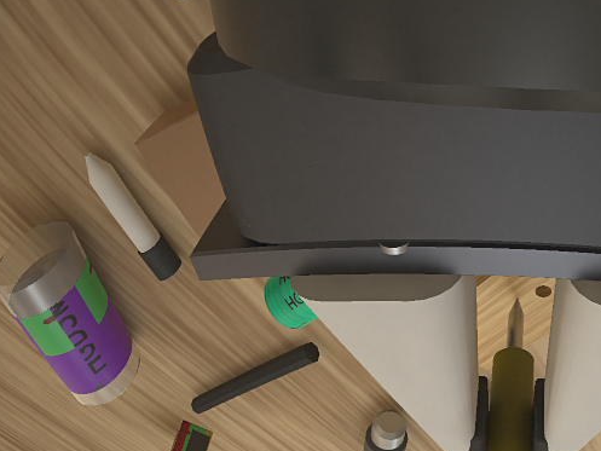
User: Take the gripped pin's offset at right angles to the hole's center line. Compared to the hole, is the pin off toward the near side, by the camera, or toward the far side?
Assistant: Toward the far side, 3 mm.

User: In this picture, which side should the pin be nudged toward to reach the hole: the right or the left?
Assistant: It should be nudged toward the right.
